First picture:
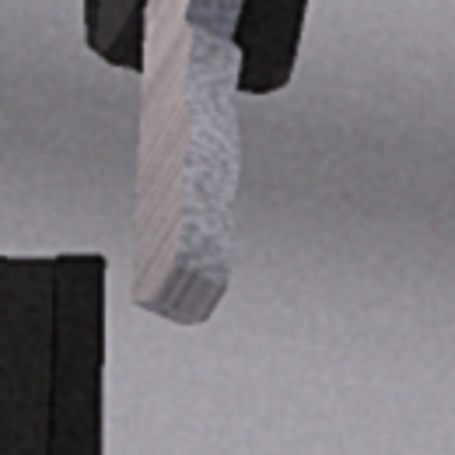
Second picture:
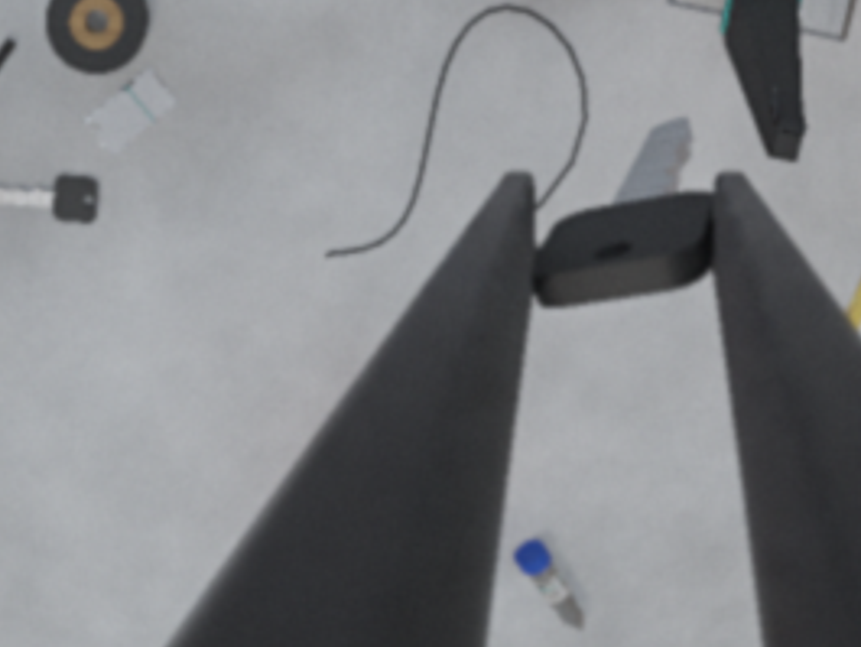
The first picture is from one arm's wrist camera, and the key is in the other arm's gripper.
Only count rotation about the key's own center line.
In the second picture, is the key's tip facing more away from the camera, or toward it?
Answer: Away
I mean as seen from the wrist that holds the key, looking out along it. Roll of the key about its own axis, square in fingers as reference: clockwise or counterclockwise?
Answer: Counterclockwise
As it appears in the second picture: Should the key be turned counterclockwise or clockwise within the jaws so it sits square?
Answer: Clockwise
